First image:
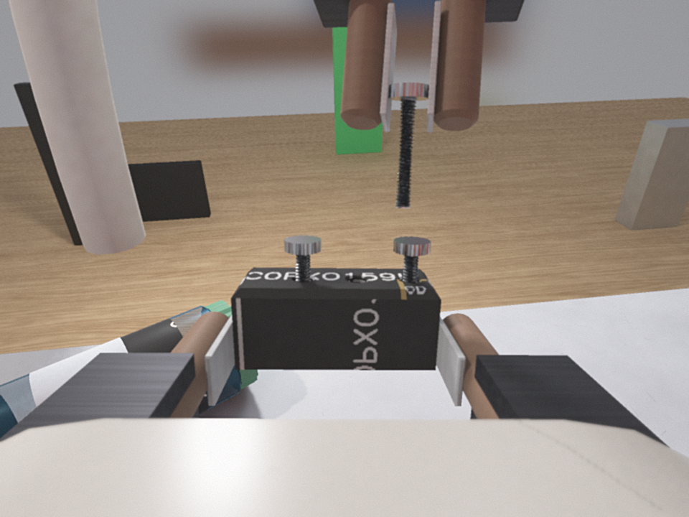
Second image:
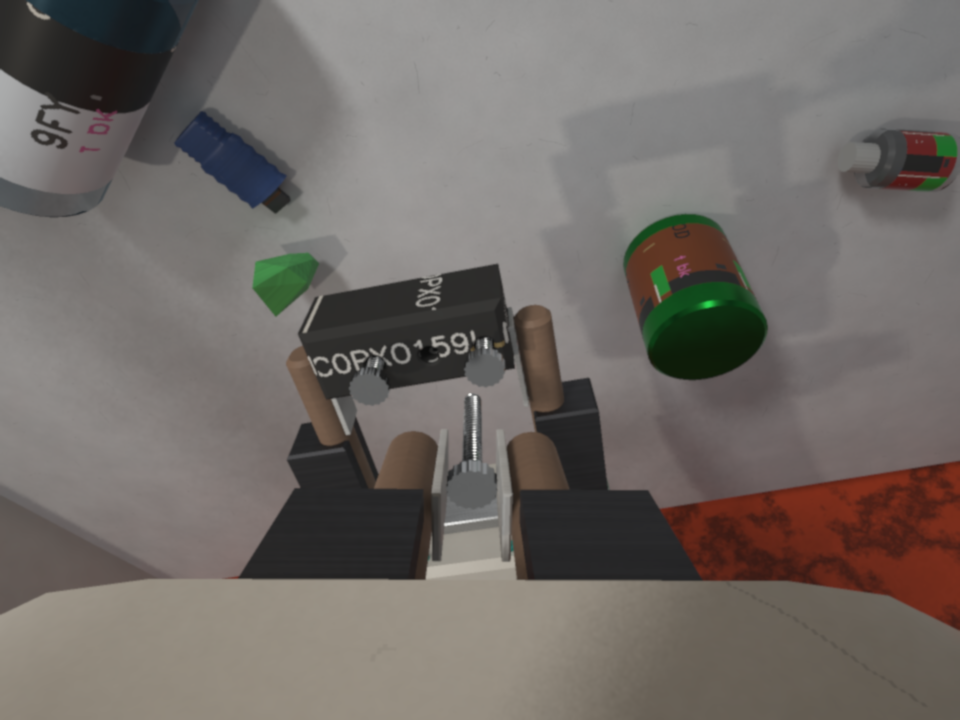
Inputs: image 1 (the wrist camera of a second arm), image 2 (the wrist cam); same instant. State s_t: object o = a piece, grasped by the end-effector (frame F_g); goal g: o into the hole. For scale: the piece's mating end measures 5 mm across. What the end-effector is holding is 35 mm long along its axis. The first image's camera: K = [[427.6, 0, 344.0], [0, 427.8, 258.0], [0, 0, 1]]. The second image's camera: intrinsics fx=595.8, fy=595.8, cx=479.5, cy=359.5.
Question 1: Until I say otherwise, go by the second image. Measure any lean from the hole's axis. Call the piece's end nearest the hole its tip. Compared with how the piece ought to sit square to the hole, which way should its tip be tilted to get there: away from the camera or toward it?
Toward it

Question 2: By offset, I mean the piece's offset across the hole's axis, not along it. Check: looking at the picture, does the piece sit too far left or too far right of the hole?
Too far right

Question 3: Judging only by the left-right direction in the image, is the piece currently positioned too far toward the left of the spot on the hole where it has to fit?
No

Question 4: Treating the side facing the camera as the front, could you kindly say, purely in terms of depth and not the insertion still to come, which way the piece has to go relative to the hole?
Toward the back

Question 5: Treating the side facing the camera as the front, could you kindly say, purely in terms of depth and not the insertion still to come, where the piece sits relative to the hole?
In front of it

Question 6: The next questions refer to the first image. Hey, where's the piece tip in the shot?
[402, 207]

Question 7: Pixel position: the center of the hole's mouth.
[356, 278]

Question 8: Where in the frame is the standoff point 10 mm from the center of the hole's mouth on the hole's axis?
[357, 249]

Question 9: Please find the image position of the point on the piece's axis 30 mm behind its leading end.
[408, 105]

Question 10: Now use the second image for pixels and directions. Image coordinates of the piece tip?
[472, 400]

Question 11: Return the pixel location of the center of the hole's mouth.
[429, 355]

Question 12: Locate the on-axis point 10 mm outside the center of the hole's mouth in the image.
[427, 374]

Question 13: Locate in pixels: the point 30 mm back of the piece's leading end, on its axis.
[472, 474]

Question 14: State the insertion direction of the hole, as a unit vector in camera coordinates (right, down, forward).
[0.00, -0.56, 0.83]

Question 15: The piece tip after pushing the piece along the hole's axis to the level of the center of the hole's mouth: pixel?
[473, 352]

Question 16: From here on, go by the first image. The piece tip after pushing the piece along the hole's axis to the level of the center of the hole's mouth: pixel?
[399, 280]

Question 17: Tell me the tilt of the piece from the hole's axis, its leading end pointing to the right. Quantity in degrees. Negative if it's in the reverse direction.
0
